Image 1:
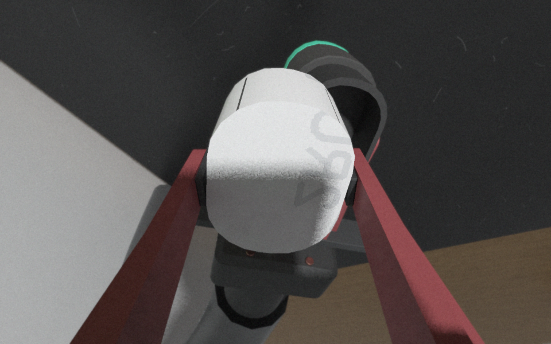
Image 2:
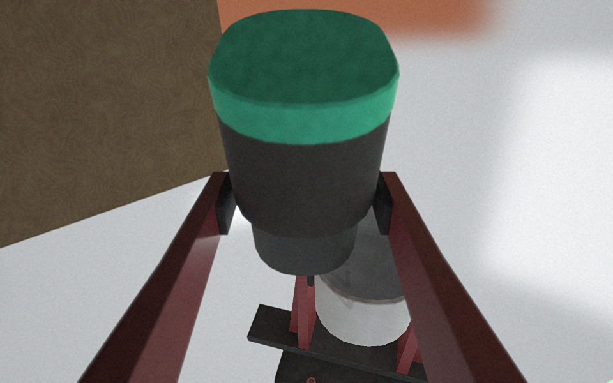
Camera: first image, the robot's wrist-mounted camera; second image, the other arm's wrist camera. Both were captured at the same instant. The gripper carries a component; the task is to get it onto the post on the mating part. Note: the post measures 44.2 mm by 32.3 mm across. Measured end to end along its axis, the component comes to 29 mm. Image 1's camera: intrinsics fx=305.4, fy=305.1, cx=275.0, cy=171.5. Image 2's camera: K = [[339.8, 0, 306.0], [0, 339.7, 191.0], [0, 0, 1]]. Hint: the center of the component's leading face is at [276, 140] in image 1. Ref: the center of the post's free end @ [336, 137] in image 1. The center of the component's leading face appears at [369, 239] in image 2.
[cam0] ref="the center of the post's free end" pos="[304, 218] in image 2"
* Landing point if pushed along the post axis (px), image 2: [372, 224]
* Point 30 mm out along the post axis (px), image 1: [356, 180]

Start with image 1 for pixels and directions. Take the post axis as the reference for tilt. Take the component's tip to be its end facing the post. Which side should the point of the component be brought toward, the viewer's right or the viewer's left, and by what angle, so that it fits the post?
The viewer's left, 2°

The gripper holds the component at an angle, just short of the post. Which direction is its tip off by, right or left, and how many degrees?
Right, 2 degrees

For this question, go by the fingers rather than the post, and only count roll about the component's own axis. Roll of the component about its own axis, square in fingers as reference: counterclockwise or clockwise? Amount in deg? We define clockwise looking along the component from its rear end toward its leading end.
8° clockwise
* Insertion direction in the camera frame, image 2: [0.00, -0.71, -0.70]
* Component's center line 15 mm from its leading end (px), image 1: [276, 163]
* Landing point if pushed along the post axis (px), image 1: [276, 131]
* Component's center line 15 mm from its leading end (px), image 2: [365, 265]

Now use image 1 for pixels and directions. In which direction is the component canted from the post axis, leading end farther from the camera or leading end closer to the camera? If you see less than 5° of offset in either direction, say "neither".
neither
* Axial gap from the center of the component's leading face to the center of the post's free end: 8 mm
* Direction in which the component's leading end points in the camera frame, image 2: [-0.03, -0.74, -0.68]

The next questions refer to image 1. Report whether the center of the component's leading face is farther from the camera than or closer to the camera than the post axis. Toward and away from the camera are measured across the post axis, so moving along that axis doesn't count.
Closer

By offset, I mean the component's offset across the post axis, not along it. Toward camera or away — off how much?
9 mm toward the camera.
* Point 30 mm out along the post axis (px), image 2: [305, 267]

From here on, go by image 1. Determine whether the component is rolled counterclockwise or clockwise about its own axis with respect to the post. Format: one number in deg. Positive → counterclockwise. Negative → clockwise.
6

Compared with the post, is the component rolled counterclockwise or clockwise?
Counterclockwise

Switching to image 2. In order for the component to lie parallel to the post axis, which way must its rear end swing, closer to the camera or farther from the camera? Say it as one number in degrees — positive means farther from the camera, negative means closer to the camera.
2

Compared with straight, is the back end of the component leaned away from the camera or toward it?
Toward the camera
